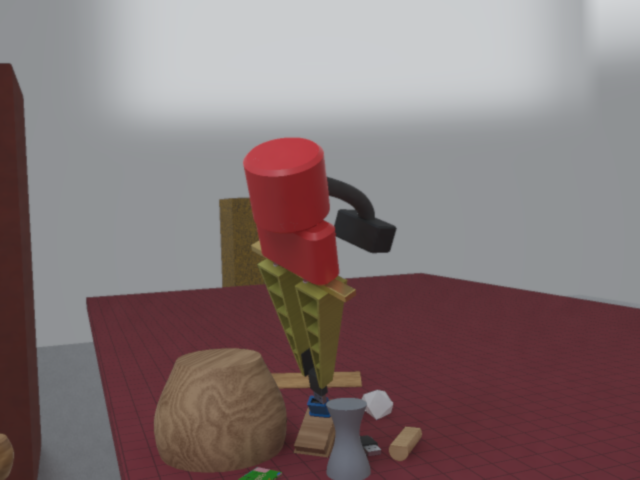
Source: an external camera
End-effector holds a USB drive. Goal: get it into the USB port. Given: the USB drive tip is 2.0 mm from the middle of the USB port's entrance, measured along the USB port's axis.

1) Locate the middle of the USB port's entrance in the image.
(317, 401)
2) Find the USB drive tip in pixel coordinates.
(320, 399)
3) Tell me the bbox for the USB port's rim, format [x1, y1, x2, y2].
[310, 398, 324, 404]
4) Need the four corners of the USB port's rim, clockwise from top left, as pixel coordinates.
(311, 398), (324, 399), (323, 404), (310, 402)
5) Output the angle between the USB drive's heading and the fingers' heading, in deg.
0 degrees
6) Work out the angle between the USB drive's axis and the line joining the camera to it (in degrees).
43 degrees
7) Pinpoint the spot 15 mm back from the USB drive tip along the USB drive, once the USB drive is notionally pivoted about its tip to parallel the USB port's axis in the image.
(316, 389)
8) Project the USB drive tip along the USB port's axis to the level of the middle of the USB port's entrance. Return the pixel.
(321, 401)
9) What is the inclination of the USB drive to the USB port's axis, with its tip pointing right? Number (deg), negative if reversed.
-10
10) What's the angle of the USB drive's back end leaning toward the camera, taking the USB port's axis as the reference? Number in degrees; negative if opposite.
-2
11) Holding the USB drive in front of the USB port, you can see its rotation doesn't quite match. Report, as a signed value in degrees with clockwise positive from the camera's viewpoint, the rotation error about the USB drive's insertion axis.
+28 degrees
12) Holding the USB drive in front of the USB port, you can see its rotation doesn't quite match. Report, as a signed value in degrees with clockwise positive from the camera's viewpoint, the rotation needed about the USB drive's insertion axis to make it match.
-28 degrees
